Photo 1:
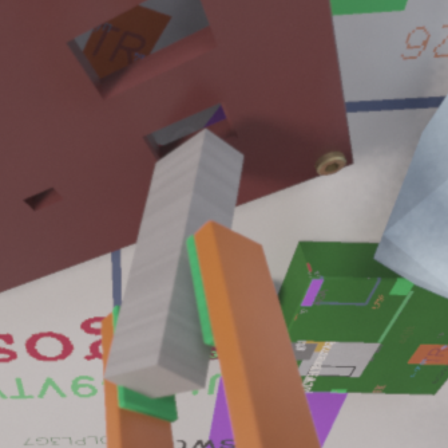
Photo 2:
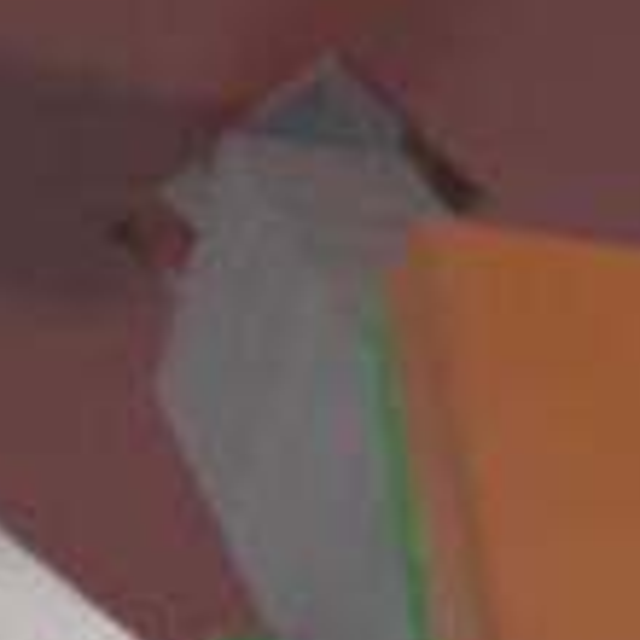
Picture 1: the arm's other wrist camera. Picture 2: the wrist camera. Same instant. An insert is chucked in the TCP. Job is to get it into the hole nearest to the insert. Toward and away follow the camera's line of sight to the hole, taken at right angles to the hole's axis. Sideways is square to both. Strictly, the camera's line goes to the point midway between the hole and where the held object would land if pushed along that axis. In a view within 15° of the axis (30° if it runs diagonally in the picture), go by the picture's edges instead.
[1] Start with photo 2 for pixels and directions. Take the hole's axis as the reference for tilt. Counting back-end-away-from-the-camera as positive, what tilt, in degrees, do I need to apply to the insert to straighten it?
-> 9 degrees
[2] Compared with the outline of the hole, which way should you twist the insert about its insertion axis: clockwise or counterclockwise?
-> Twist it clockwise.
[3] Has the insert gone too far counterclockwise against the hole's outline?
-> Yes
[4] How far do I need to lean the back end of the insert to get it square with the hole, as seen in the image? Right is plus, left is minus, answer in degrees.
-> -19°
